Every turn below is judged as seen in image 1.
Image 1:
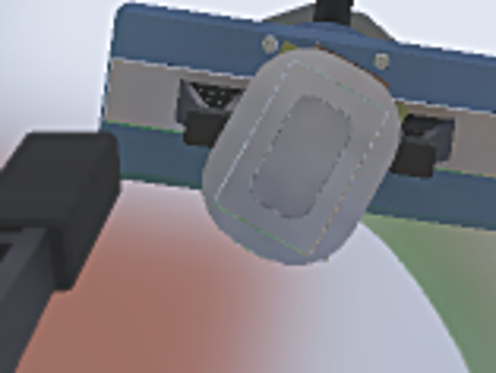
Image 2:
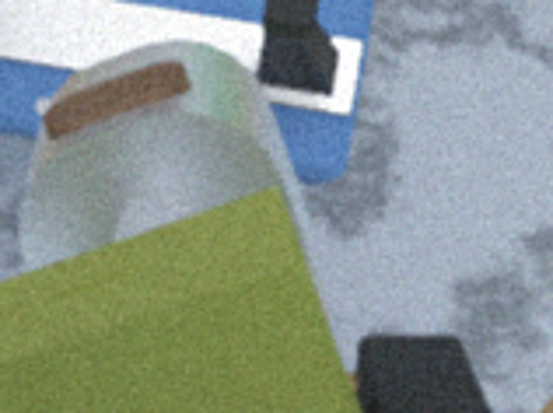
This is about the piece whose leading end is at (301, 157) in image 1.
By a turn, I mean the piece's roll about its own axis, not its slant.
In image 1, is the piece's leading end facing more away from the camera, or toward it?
Toward

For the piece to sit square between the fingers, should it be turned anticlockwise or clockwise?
Anticlockwise

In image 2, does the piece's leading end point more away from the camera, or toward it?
Away
